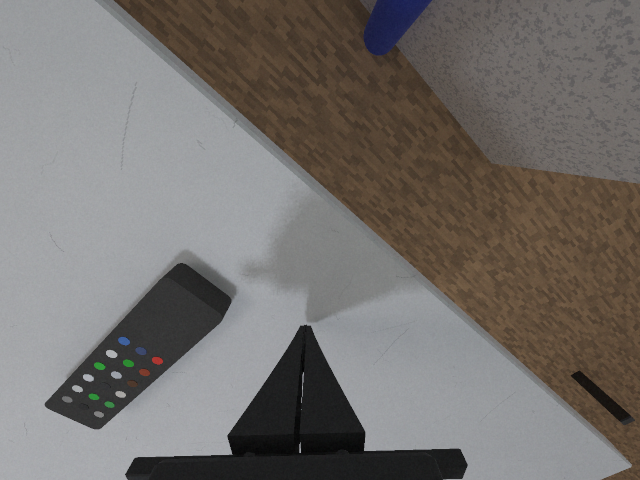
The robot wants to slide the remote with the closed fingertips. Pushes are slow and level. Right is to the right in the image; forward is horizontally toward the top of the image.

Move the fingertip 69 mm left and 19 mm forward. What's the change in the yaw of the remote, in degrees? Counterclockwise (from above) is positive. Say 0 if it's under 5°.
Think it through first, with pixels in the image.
The push goes from (305, 330) to (199, 308).
In the image, it goes mostly left.
The center of mass is at (134, 355).
The push's line passes above the center of mass.
Pushing left, above the center of mass, turns it counterclockwise.
Answer: 10
